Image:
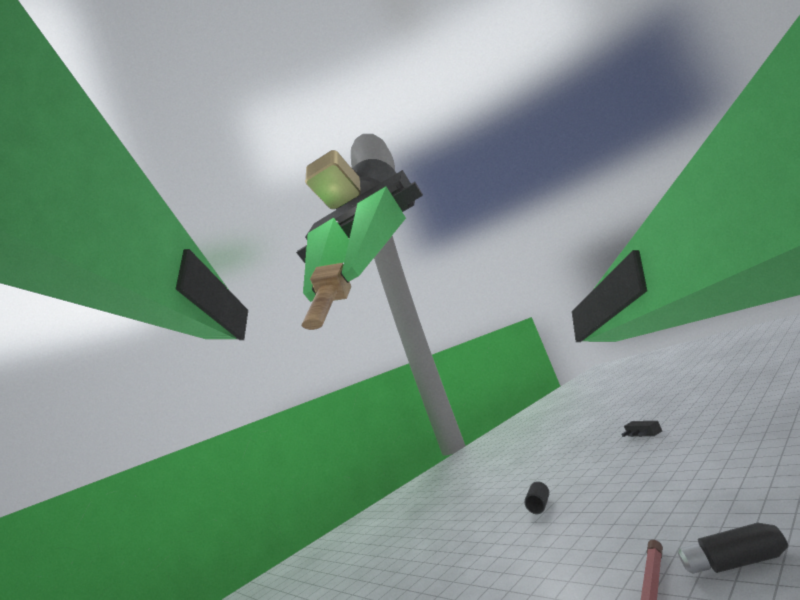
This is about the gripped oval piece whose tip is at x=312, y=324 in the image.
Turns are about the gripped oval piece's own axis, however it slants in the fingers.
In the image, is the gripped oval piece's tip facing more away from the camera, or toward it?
toward
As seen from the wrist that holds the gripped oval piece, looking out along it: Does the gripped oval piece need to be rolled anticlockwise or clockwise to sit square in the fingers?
clockwise
